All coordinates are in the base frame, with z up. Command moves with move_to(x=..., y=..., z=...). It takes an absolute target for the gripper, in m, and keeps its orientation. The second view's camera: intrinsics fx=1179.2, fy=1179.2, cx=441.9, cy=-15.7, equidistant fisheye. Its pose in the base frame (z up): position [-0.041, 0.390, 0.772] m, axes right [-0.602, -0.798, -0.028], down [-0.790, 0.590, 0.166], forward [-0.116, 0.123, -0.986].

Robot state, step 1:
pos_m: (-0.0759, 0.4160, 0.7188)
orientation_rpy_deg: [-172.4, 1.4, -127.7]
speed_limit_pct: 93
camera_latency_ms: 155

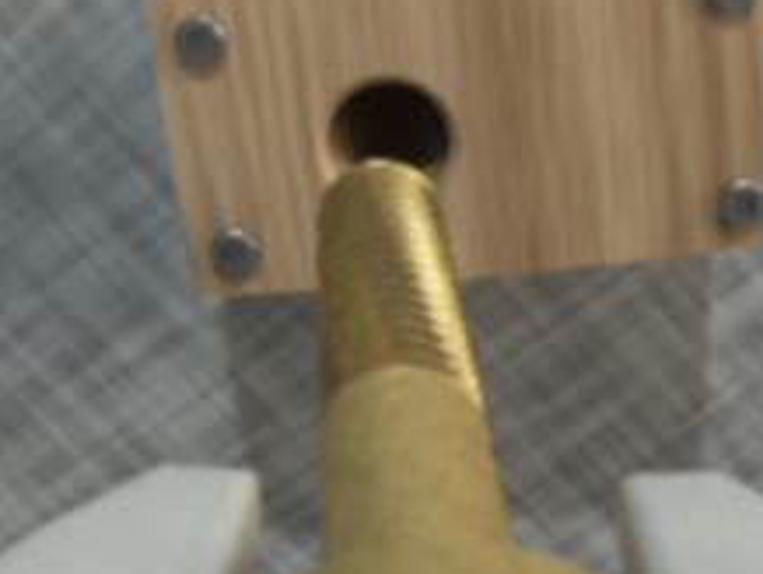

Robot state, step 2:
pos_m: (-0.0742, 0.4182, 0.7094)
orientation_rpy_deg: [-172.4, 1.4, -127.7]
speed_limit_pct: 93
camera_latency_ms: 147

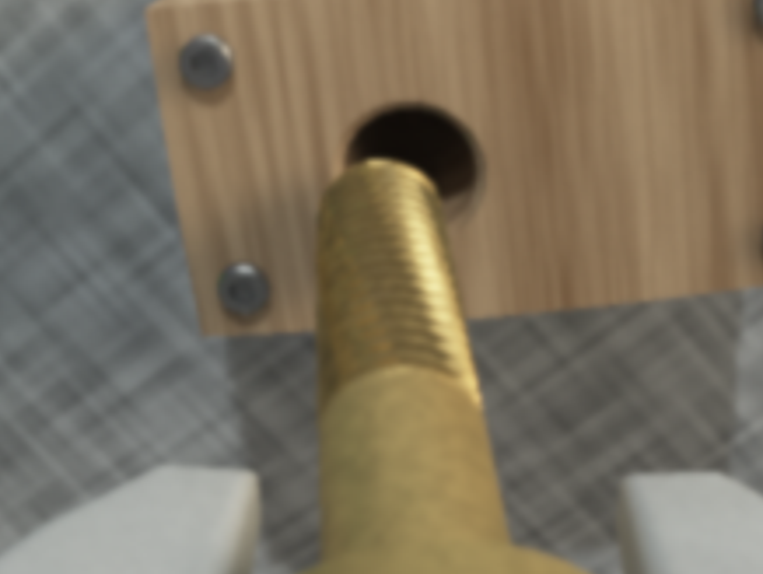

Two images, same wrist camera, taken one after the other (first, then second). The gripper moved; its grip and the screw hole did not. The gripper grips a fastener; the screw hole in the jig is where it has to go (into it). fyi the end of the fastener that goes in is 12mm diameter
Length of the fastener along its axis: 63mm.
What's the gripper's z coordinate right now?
0.7094 m
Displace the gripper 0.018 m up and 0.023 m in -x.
move_to(x=-0.0972, y=0.4182, z=0.7274)
